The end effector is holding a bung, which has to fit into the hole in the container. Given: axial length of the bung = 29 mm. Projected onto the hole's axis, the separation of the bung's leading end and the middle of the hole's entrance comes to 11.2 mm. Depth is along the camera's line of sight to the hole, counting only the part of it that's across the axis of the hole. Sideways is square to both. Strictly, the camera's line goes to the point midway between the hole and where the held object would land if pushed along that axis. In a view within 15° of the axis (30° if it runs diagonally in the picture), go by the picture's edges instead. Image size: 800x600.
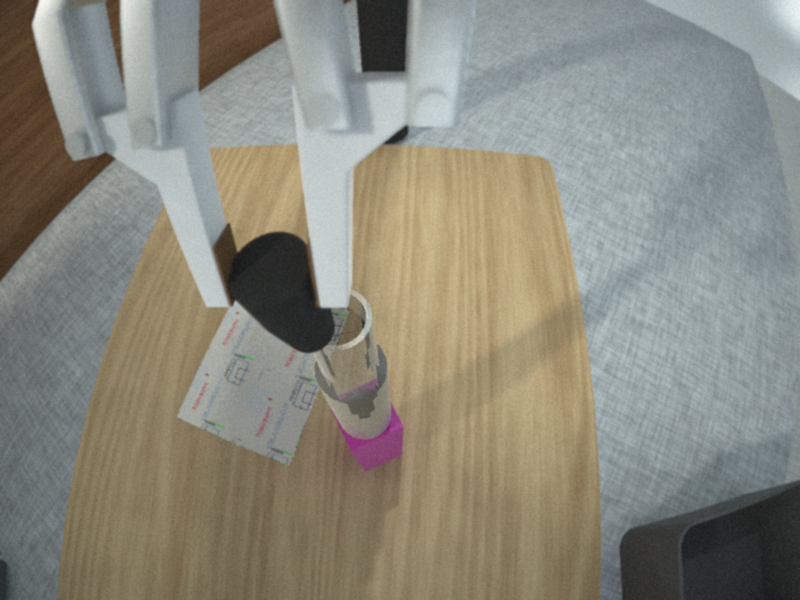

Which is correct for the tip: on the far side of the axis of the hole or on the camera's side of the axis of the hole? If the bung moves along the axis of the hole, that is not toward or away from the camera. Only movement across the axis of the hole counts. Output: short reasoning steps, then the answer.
Tip at (310, 329), hole at (336, 317)
Gap along the axis ≈ 11.2 mm
Pushed straight in, it lands at (318, 347)
Its miss has a component of 22.2 px towards the camera
Scale that way ≈ 3.25 px/mm
Offset = 22.2 / 3.25 = 6.8 mm
So: camera's side
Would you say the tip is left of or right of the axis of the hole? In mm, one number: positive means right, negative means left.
-7.4
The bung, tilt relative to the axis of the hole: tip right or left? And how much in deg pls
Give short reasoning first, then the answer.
Tip at (310, 329)
20 mm back along its center line: (282, 289)
If it were straight, that would be at (293, 287)
The difference has a component of 10.6 px left
At about 4.79 px/mm, that's 10.6 / 4.79 = 2.2 mm
Its upper end leans asin(2.2 / 20) = 6° that way, so its tip points right
So: right, 6°
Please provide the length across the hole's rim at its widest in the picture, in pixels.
60 px
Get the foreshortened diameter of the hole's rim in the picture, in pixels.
53 px
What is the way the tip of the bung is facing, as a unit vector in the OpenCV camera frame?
[0.11, 0.47, 0.88]
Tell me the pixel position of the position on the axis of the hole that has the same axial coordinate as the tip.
(330, 297)
